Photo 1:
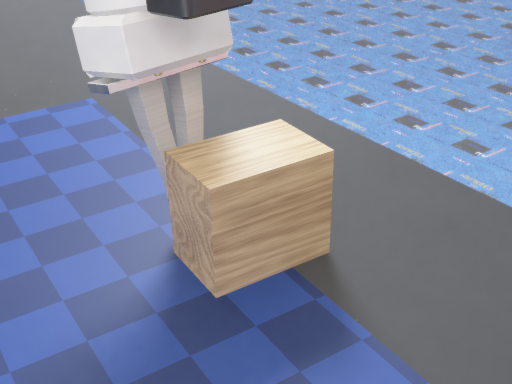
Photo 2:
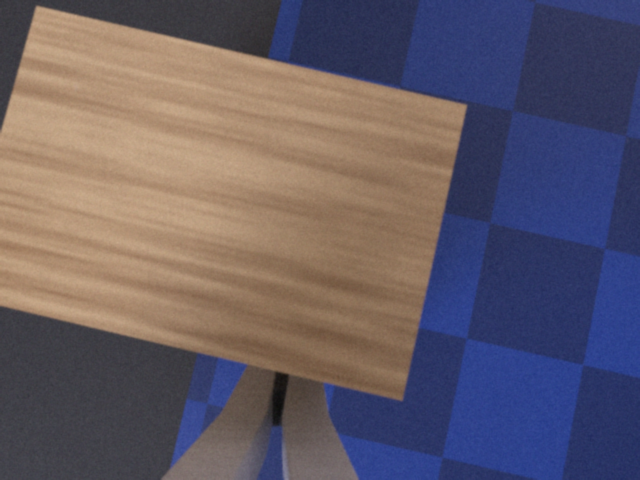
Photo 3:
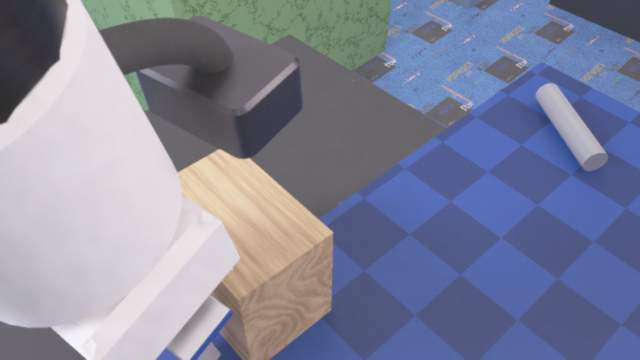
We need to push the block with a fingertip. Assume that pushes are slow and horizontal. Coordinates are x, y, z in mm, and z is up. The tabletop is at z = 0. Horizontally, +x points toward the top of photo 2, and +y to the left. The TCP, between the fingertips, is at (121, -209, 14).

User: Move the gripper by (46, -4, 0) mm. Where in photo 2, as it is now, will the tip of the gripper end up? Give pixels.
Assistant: (297, 236)

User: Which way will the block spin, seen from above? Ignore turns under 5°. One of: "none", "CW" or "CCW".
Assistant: CCW
